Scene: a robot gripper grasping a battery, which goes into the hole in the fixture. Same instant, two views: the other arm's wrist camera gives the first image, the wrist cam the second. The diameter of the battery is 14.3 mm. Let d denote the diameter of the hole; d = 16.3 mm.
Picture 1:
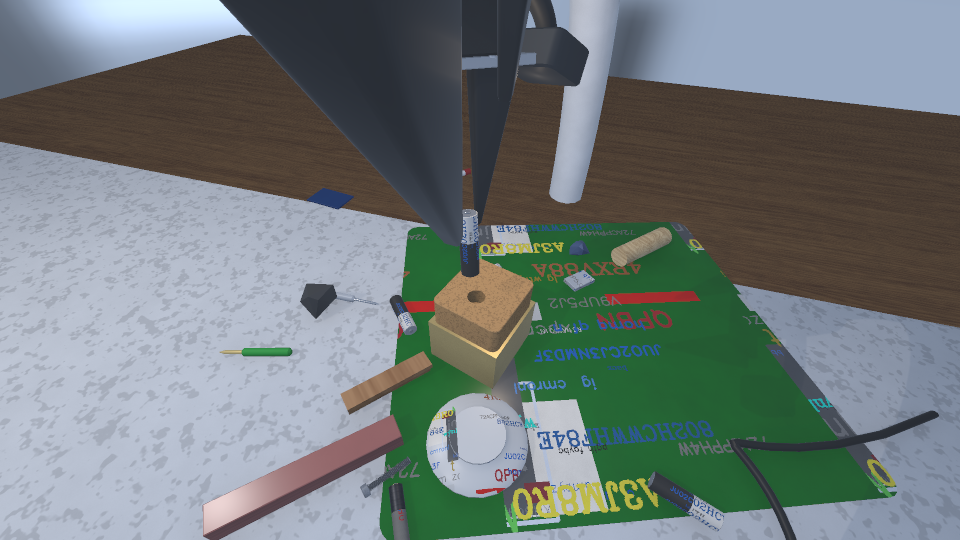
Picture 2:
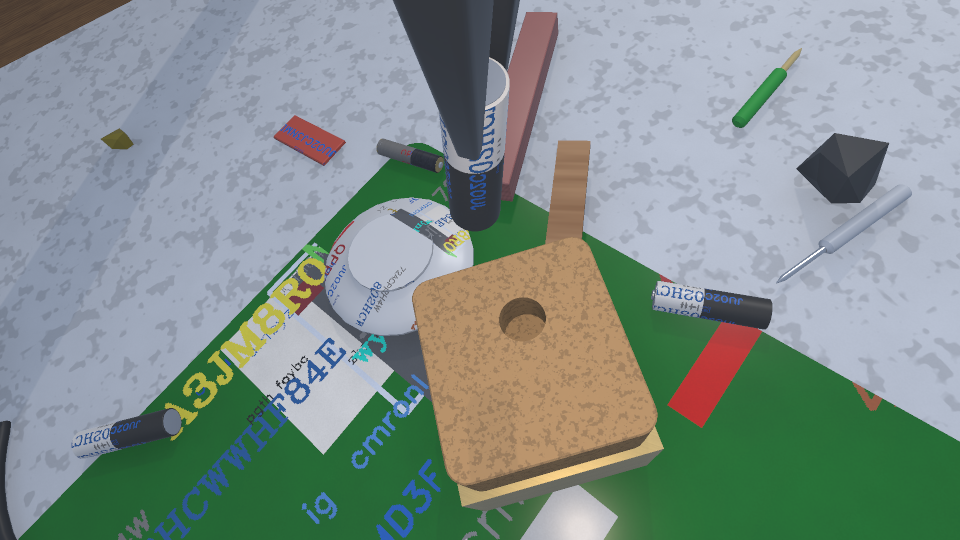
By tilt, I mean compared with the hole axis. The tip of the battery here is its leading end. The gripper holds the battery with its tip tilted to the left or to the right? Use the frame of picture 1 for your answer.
The tip is tilted to the right.
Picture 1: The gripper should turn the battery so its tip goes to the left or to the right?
So the tip goes to the left.
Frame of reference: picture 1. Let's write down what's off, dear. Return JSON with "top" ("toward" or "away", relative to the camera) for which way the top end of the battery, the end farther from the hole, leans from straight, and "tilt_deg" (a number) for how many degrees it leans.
{"top": "away", "tilt_deg": 10}
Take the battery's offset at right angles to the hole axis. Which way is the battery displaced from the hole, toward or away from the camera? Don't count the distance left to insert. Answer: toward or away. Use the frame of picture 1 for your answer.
toward
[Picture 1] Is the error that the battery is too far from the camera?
No
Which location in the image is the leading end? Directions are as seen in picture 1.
(470, 272)
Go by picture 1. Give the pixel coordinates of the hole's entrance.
(476, 296)
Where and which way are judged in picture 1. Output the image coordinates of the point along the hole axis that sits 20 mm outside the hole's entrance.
(476, 280)
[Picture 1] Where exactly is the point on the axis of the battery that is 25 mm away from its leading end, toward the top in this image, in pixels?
(469, 244)
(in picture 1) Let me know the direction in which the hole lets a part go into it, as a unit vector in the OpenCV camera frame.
[-0.04, 0.73, 0.68]
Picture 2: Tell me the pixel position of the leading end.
(474, 209)
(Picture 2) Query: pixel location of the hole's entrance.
(522, 318)
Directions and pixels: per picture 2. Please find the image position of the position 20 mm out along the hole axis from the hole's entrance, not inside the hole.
(515, 295)
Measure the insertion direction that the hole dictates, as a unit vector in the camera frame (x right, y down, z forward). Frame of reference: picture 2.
[0.17, 0.45, 0.88]
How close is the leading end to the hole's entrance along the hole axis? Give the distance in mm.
46 mm
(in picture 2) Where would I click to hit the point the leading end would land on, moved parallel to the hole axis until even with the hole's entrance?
(497, 279)
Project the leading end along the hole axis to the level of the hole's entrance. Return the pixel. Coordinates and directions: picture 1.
(469, 311)
